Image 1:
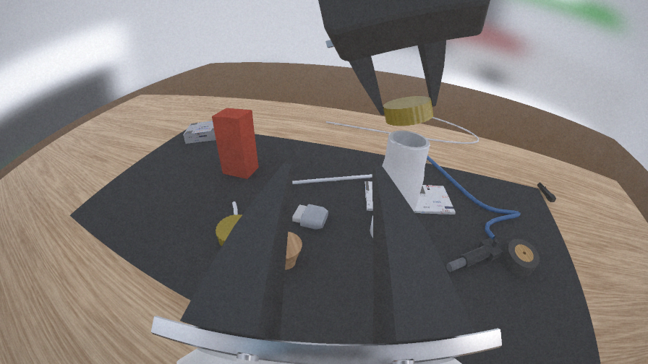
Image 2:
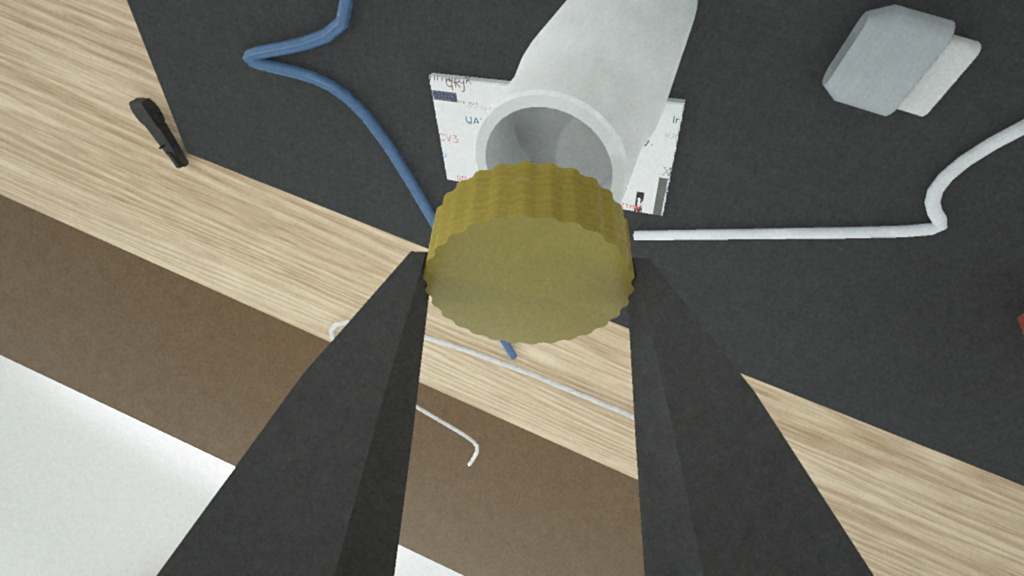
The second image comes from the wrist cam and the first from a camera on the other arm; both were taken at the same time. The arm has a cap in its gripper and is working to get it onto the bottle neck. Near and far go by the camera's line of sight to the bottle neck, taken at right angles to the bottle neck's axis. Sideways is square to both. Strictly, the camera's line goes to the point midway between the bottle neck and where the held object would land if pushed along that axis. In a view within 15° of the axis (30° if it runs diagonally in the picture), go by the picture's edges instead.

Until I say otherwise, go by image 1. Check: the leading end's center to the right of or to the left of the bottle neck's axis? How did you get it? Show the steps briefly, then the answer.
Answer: Leading end at (409, 117), bottle neck at (409, 138)
Gap along the axis ≈ 16.5 mm
Pushed straight on, it lands at (406, 135)
Its miss has a component of 3.5 px to the left
Scale that way ≈ 1.17 px/mm
Offset = 3.5 / 1.17 = 3.0 mm
=> Left

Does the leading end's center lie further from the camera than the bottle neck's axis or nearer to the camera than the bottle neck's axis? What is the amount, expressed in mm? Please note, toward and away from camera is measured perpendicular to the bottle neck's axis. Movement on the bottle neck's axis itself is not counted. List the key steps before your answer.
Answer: Image 1: leading end at (409, 117), bottle neck at (409, 138)
Image 2: leading end at (529, 238), bottle neck at (546, 170)
Let g be the gap along the axis, d the offset away from image 1's camera, and s the offset to the right in image 1
s ≈ -3.0 mm
In image 1 it looks 17.2 mm out along the axis: 0.92 g + 0.4 d = 17.2
In image 2 it looks 13.8 mm out along the axis: 0.6 g + 0.79 d + 0.13 s = 13.8
Solving: g = 16.3 mm, d = 5.6 mm
=> 5.6 mm further

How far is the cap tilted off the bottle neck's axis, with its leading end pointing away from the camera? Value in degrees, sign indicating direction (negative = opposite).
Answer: -2

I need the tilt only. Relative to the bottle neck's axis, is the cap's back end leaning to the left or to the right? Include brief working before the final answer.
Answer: Leading end at (409, 117)
10 mm back along its center line: (407, 106)
If it were straight, that would be at (411, 106)
The difference has a component of 3.9 px to the left
At about 1.22 px/mm, that's 3.9 / 1.22 = 3.2 mm
Its back end leans asin(3.2 / 10) = 19° that way, so its leading end points to the right
=> Left
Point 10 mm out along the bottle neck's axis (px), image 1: (411, 128)
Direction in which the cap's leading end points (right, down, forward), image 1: [0.27, 0.86, 0.44]
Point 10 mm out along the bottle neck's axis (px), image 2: (532, 195)
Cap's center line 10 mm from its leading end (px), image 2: (528, 275)
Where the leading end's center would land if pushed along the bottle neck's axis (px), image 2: (552, 193)

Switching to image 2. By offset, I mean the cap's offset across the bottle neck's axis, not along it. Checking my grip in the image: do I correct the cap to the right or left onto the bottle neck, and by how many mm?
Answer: Left, 3.7 mm

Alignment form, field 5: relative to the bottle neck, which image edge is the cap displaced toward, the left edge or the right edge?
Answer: Right edge
